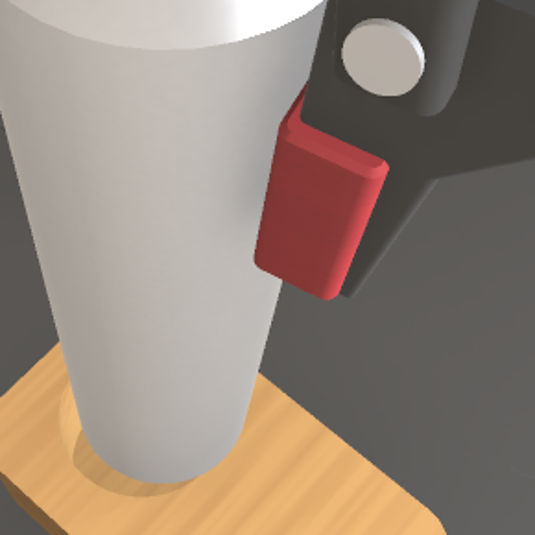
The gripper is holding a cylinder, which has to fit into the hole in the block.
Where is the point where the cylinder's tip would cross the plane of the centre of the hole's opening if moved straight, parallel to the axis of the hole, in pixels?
(162, 407)
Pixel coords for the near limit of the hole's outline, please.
(143, 497)
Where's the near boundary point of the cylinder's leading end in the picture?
(164, 476)
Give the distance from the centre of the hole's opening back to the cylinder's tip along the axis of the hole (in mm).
0.1
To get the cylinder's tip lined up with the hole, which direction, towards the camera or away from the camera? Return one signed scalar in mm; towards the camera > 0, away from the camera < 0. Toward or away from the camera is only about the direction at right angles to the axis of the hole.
+1.6
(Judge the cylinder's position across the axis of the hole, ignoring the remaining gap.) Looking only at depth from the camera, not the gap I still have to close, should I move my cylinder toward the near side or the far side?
Toward the near side.
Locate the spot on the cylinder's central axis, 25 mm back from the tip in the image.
(162, 347)
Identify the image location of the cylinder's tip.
(162, 407)
